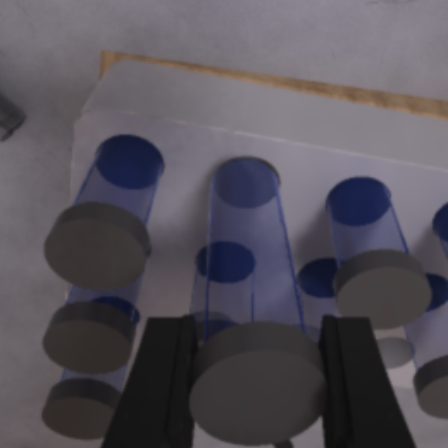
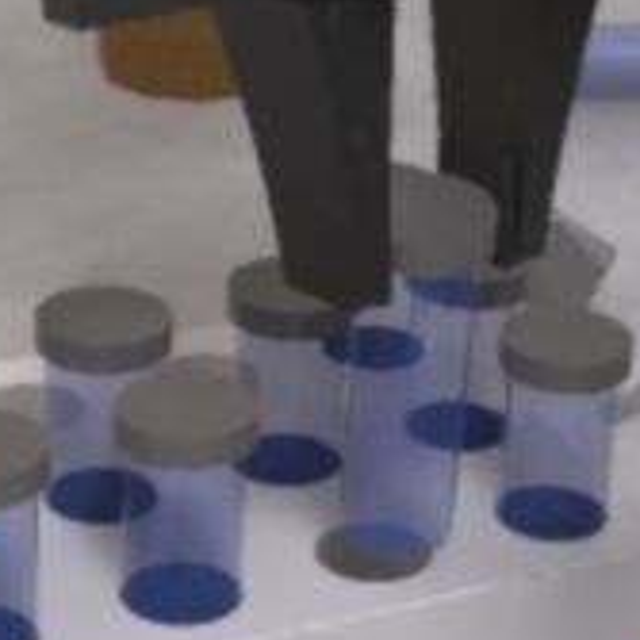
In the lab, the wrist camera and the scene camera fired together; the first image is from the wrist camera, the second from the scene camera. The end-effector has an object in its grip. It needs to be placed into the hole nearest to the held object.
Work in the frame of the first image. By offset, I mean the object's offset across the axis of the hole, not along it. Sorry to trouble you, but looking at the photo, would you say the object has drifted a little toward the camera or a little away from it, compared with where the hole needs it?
toward
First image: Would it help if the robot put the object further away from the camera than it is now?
Yes
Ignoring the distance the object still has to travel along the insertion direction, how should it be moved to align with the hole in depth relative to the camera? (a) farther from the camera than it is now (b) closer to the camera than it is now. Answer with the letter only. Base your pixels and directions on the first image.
a
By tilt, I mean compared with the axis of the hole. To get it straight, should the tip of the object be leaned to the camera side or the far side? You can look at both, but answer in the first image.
Lean it 7° to the camera side.
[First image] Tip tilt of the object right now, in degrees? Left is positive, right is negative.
+4°
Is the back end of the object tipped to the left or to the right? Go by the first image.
right
